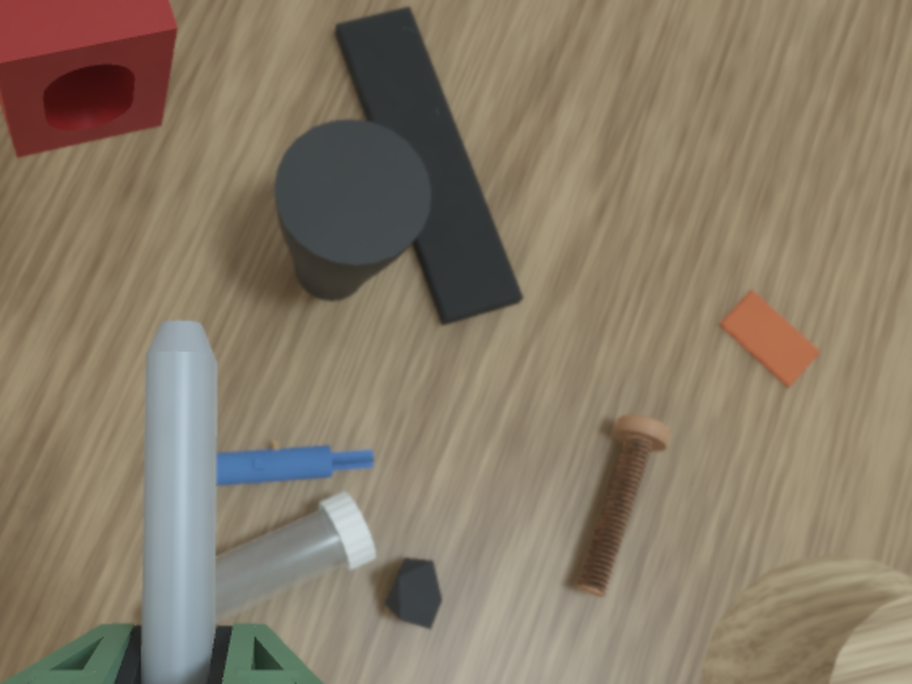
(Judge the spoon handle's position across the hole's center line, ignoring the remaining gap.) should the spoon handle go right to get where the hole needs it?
no

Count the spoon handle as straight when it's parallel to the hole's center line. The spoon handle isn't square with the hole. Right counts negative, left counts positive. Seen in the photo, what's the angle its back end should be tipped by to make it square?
-18°

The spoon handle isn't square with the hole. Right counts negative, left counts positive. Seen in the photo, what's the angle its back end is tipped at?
18°

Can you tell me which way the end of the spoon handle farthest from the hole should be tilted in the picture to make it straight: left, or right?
Right

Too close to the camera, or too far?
Too close.

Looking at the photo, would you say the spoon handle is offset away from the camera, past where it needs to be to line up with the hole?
No
